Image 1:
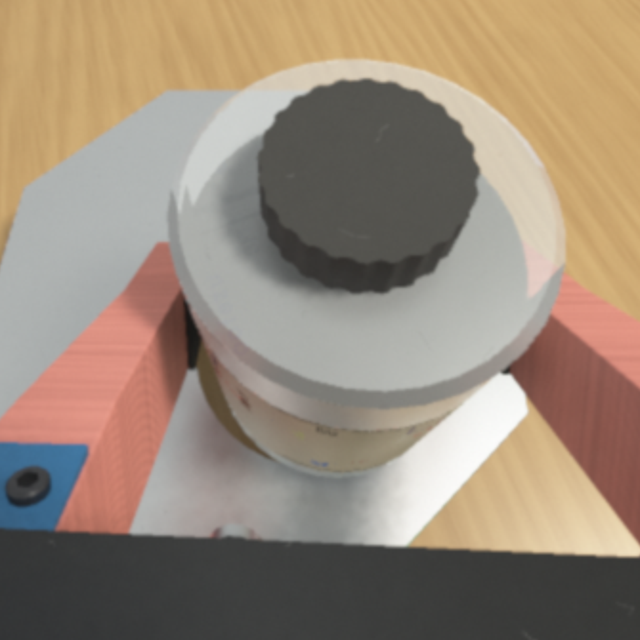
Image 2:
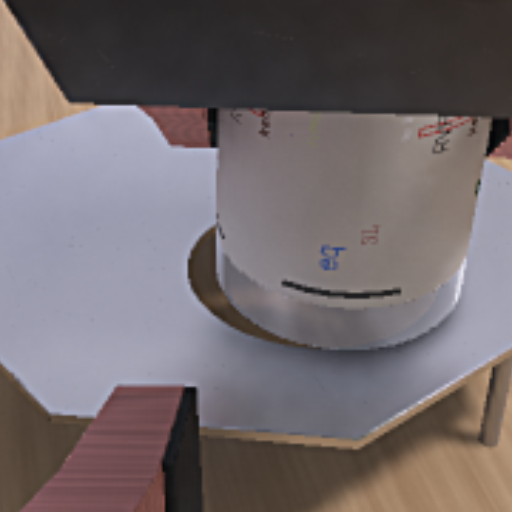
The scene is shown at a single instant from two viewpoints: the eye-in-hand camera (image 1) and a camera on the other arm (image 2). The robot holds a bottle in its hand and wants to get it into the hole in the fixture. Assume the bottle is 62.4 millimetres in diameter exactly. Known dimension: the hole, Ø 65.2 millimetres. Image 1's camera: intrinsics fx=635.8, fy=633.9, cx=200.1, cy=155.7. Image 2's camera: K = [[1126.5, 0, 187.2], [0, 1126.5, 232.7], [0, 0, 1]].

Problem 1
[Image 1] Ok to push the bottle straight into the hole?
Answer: Not yet. Swing the bottle's top 3° away from the camera, pivoting on its leading end. Move the bottle 7 mm left and 3 mm away from the camera. Then slide it straight in.
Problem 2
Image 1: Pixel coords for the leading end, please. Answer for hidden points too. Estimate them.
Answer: (326, 359)
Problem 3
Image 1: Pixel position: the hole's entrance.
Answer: (303, 348)
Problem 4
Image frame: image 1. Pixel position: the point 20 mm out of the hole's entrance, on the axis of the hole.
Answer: (304, 323)
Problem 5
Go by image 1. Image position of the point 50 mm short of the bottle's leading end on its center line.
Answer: (337, 302)
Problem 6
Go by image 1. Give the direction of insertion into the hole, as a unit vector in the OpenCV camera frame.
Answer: [0.12, 0.58, 0.81]
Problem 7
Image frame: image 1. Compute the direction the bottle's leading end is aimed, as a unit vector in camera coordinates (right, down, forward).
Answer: [0.12, 0.53, 0.84]
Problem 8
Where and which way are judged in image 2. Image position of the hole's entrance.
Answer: (311, 268)
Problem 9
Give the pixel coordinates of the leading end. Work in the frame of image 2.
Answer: (337, 272)
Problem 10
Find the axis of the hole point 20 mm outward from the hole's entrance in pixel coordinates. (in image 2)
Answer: (316, 203)
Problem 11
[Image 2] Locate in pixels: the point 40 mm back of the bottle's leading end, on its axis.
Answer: (349, 140)
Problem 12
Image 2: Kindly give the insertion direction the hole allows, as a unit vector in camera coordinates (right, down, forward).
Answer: [0.00, 0.83, 0.55]
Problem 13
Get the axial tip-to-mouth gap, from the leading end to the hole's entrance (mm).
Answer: 2 mm
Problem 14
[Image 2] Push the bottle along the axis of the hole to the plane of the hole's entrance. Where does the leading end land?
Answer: (336, 278)
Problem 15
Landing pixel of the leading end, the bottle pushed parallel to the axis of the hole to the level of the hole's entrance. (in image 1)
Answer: (325, 361)
